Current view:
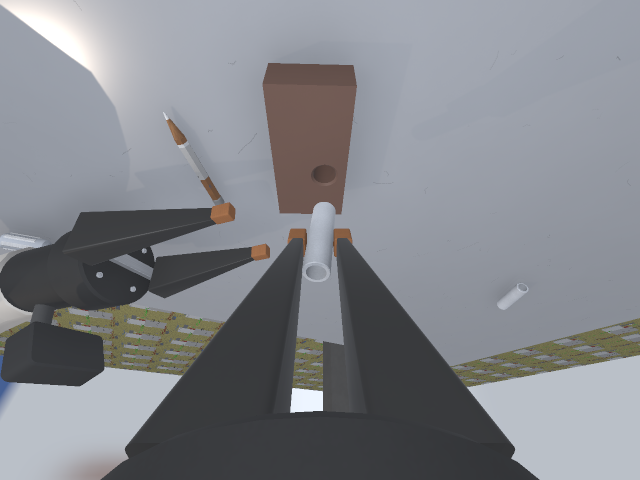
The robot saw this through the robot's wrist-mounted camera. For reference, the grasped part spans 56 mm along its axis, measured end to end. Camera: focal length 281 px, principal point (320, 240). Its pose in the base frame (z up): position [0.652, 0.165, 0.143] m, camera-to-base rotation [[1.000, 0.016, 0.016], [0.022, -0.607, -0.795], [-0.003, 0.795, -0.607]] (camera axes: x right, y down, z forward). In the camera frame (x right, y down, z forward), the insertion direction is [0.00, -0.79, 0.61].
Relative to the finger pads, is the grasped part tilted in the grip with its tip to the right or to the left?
Right
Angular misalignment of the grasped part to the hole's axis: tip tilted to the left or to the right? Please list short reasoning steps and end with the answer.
Tip at (324, 211)
50 mm back along its center line: (317, 264)
If it were straight, that would be at (324, 277)
The difference has a component of 7.3 px to the left
At about 1.85 px/mm, that's 7.3 / 1.85 = 3.9 mm
Its tail end leans asin(3.9 / 50) = 4° that way, so its tip points to the right
Answer: Right
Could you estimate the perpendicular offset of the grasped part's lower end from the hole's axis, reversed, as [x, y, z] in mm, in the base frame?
[0.2, 3.5, 0.0]
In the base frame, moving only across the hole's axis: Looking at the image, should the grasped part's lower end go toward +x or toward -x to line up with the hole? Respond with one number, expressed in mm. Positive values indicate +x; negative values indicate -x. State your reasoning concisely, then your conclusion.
Move to the right ≈ 0.3 mm, along [1.00, 0.04, 0.00]
Move away from the viewer ≈ -3.5 mm, along [0.04, -1.00, 0.00]
x: 0.3 × 1.0 + -3.5 × 0.04 = 0.2 mm
Answer: 0.2
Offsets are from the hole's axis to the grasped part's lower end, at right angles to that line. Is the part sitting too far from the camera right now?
Yes
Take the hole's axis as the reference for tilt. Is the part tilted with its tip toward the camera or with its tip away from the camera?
It's tilted 13° with its tip away from the camera.
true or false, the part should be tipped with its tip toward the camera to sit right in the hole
true
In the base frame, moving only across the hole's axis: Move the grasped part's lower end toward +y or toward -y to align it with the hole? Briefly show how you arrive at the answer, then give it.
Move to the right ≈ 0.3 mm, along [1.00, 0.04, 0.00]
Move away from the viewer ≈ -3.5 mm, along [0.04, -1.00, 0.00]
y: 0.3 × 0.04 + -3.5 × -1.0 = 3.5 mm
Answer: +y
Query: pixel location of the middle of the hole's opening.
(324, 175)
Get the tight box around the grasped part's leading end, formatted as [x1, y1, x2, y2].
[313, 201, 335, 220]
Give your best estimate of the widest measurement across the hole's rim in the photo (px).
23 px
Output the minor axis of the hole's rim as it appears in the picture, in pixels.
18 px
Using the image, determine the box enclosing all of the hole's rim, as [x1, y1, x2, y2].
[313, 166, 335, 184]
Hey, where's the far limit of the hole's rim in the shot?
(324, 184)
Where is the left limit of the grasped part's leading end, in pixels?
(313, 211)
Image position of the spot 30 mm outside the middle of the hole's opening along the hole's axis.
(324, 205)
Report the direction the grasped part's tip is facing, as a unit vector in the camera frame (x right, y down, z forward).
[0.09, -0.63, 0.77]
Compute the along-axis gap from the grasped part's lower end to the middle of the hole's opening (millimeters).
31.7 mm
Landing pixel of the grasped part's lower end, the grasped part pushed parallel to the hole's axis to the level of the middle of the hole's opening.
(324, 179)
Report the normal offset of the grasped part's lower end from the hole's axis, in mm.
3.5 mm
